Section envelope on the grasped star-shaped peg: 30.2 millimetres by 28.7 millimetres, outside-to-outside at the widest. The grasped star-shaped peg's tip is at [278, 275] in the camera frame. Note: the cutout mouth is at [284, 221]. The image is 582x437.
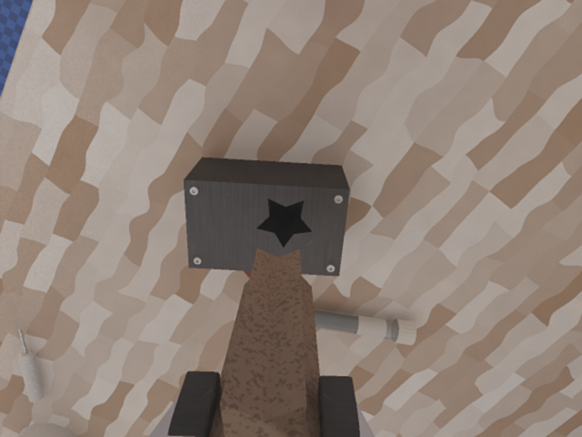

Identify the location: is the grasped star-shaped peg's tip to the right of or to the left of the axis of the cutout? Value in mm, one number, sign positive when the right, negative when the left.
-1.1

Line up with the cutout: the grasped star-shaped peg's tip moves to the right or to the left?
Right

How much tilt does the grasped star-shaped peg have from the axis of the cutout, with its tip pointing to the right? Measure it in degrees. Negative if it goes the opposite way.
0

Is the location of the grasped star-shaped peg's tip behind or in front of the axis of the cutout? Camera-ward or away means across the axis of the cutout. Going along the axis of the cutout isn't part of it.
Behind

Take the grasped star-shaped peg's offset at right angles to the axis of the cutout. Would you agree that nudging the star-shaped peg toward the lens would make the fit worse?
No

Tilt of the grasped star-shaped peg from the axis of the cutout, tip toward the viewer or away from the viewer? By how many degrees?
7 degrees away

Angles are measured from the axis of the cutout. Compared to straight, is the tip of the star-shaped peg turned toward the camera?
No

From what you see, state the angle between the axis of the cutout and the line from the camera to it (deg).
25

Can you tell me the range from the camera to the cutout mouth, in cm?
21.0 cm

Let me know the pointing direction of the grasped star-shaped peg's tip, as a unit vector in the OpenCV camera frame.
[0.01, -0.29, 0.96]

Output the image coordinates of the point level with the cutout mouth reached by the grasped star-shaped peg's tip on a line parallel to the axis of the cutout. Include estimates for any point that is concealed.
[281, 231]

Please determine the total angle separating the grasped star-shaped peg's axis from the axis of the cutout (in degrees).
7
